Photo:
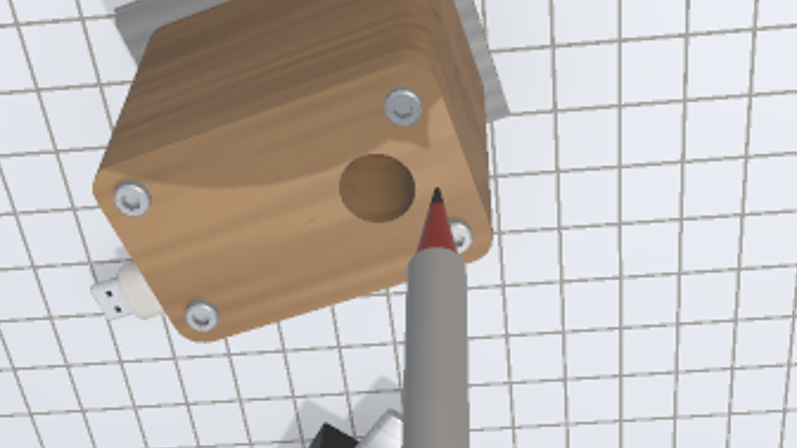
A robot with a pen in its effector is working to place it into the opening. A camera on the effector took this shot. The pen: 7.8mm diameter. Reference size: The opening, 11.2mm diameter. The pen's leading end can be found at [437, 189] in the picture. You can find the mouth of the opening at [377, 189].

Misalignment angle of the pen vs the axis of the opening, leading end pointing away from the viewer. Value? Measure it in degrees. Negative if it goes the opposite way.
-5
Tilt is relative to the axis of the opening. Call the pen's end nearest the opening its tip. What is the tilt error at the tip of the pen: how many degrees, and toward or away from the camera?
5° toward the camera
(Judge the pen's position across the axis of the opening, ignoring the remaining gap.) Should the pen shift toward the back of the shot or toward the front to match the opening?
Toward the back
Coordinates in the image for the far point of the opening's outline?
[376, 222]
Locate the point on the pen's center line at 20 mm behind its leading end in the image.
[436, 280]
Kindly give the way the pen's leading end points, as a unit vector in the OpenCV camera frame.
[0.00, -0.76, 0.65]
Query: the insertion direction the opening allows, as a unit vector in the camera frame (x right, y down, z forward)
[-0.01, -0.70, 0.72]
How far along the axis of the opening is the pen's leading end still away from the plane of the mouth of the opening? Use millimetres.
7.6 mm
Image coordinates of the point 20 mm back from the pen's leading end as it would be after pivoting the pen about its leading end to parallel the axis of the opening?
[437, 269]
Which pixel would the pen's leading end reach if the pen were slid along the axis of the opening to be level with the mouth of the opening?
[437, 163]
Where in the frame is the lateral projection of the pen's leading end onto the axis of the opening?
[375, 216]
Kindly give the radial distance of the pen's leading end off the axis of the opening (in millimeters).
9.7
